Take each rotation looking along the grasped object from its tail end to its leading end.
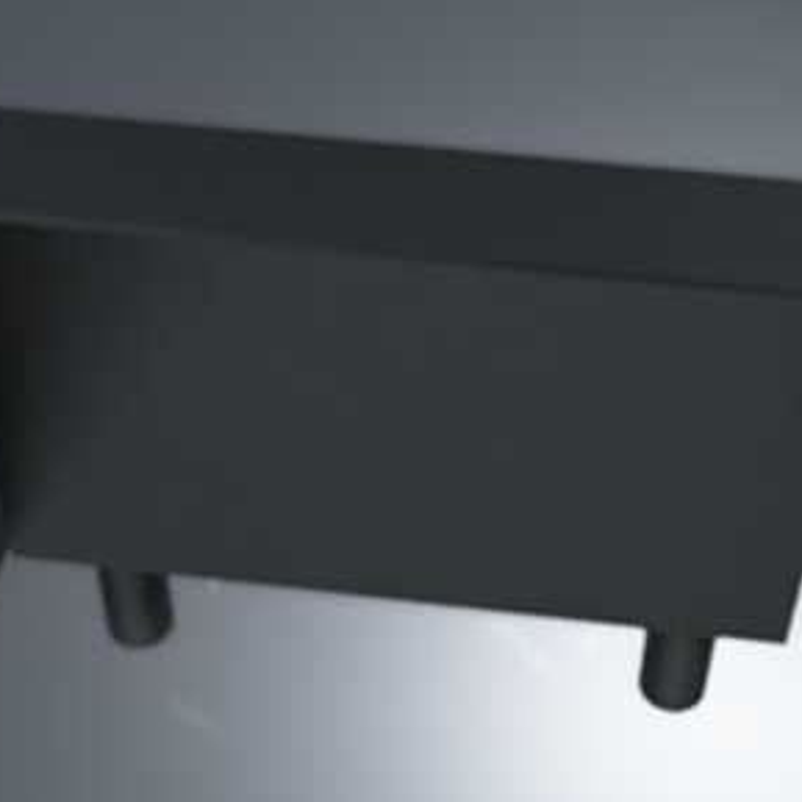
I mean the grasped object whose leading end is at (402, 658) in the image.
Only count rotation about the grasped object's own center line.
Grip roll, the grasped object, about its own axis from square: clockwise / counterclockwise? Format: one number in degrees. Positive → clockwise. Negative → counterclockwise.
+8

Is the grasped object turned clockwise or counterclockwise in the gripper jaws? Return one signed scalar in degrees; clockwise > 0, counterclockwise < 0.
+8
